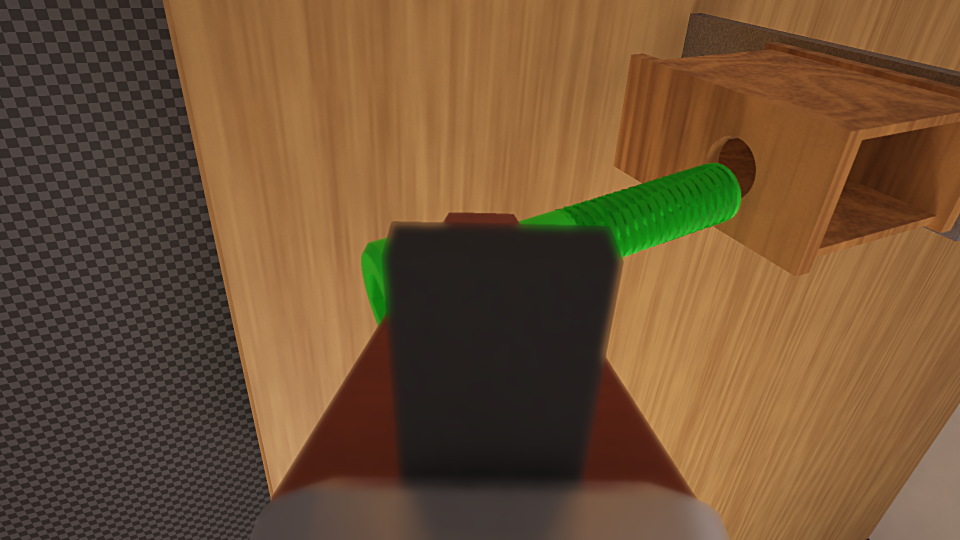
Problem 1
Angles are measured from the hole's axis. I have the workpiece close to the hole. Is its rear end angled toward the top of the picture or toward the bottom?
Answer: Bottom
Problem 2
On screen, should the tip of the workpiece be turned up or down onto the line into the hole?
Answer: down
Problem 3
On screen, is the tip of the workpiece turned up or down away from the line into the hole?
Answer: up
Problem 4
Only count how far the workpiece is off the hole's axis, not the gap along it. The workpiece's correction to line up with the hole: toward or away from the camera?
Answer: Toward
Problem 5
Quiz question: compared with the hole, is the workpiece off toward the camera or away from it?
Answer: Away from it
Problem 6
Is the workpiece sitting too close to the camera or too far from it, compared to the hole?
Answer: Too far
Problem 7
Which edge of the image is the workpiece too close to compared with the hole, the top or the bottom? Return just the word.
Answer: bottom
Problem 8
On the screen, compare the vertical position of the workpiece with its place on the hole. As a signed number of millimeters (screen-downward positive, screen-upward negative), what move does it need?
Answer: -6.5 mm
